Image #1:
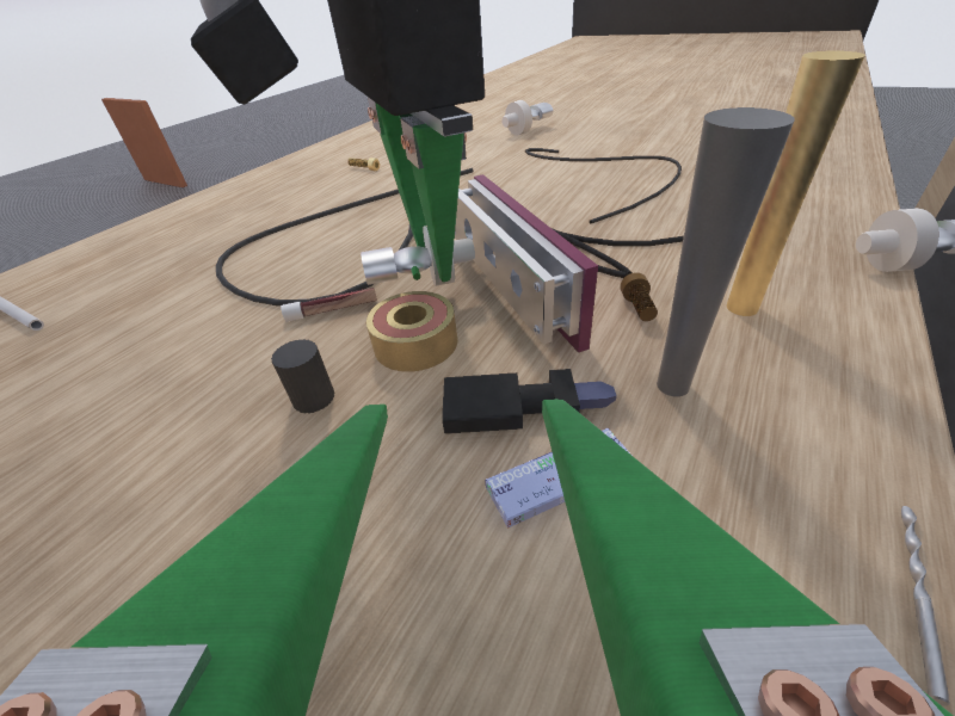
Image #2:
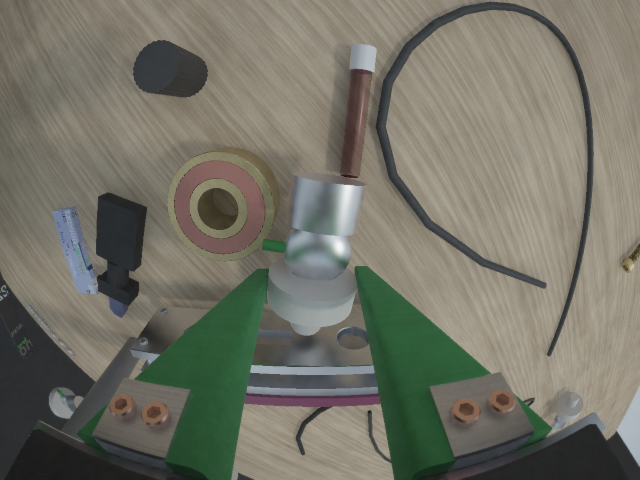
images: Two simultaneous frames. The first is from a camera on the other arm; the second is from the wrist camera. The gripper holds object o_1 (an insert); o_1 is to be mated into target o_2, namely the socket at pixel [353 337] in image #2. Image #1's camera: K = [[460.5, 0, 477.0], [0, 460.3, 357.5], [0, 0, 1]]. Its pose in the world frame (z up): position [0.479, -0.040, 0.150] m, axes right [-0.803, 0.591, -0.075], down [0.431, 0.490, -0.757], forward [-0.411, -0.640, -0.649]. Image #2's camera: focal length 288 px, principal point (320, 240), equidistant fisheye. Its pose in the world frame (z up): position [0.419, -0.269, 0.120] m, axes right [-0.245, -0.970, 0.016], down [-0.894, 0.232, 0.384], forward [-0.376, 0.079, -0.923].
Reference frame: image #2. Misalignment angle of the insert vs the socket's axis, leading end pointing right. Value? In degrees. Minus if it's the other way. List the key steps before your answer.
Leading end at (305, 326)
50 mm back along its center line: (323, 215)
If it were straight, that would be at (303, 213)
The difference has a component of 19.4 px right
At about 2.87 px/mm, that's 19.4 / 2.87 = 6.8 mm
Its rear end leans asin(6.8 / 50) = 8° that way, so its leading end points left
So: -8
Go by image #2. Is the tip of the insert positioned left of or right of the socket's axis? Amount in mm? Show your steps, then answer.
Leading end at (305, 326), socket at (353, 337)
Gap along the axis ≈ 4.9 mm
Pushed straight in, it lands at (305, 335)
Its miss has a component of 47.9 px left
Scale that way ≈ 2.31 px/mm
Offset = 47.9 / 2.31 = 20.7 mm
So: left, 20.7 mm
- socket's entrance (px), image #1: (468, 230)
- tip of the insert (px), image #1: (472, 248)
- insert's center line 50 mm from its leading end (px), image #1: (387, 264)
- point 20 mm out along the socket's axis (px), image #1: (437, 238)
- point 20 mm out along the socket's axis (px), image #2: (357, 300)
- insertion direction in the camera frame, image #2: [-0.01, 0.92, 0.38]
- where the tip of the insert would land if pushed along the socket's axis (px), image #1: (480, 246)
